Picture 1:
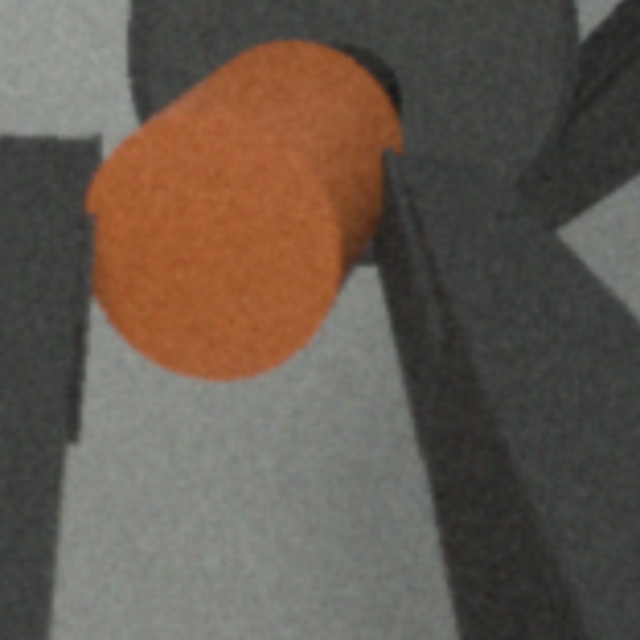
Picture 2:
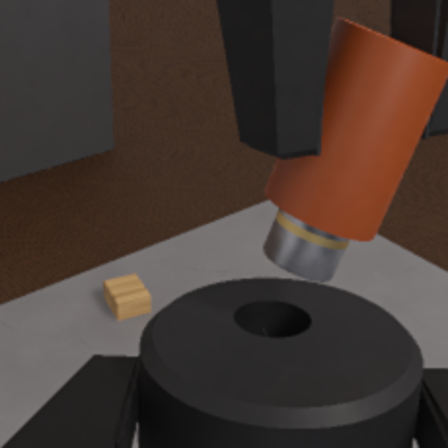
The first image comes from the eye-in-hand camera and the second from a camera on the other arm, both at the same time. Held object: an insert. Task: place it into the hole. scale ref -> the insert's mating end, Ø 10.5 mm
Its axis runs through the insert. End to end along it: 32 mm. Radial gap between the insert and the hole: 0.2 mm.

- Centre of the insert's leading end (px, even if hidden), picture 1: [315, 127]
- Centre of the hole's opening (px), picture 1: [336, 105]
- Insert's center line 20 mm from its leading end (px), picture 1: [256, 192]
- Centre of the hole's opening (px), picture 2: [272, 318]
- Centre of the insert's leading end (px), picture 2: [297, 263]
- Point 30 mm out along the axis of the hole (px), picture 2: [288, 107]
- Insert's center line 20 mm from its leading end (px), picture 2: [355, 129]
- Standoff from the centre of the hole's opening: 8 mm
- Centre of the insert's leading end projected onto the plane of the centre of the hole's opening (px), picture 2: [292, 317]
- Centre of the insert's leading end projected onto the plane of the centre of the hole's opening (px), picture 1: [306, 89]
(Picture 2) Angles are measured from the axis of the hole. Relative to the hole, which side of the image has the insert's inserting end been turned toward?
Left
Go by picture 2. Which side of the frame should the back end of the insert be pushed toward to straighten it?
Left
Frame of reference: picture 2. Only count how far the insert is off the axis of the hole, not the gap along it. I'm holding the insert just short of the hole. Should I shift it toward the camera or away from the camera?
I should shift it toward the camera.
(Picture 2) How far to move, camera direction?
1 mm toward the camera.
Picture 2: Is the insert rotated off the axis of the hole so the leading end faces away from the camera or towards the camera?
Towards
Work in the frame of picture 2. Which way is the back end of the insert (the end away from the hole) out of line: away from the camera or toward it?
Away from the camera
